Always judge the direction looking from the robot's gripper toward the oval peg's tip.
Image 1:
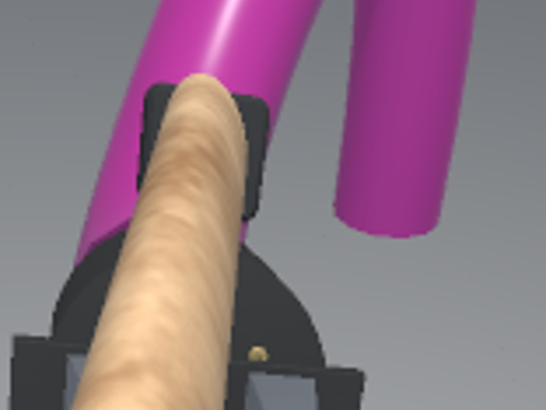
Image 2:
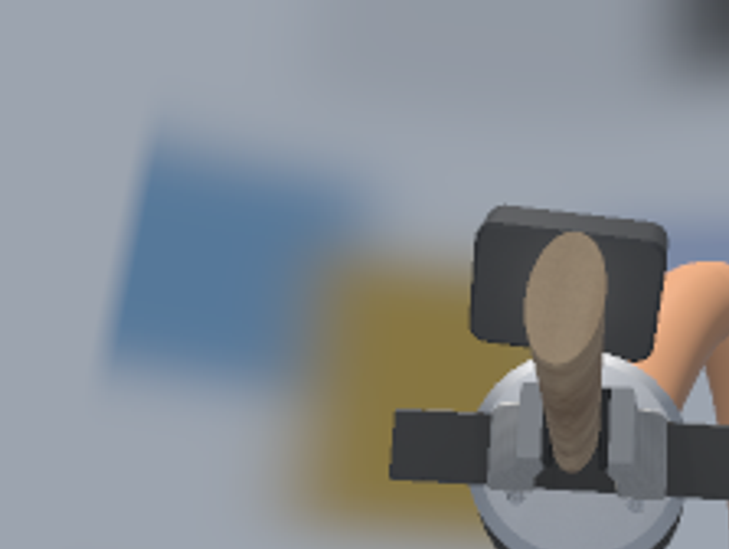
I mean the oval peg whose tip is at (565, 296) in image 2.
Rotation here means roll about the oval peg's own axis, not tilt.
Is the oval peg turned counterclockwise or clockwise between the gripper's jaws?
counterclockwise
